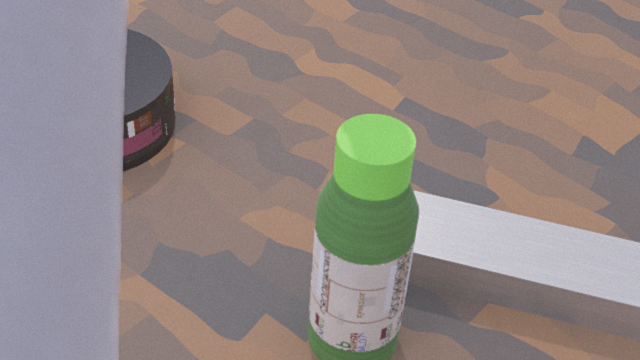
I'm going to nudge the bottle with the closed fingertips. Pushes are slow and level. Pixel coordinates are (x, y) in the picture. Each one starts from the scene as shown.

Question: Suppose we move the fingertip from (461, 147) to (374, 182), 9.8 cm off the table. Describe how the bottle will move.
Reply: It starts to tip over.

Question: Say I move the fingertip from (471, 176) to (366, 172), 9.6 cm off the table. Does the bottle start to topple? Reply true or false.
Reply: true

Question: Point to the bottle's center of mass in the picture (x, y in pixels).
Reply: (362, 257)
